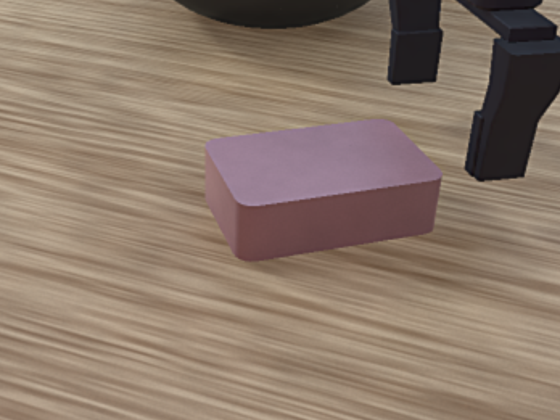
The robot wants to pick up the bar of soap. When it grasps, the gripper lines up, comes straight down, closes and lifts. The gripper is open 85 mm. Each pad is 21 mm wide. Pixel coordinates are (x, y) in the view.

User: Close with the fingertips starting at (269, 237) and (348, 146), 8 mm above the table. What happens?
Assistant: A finger hits the bar of soap on the way in.
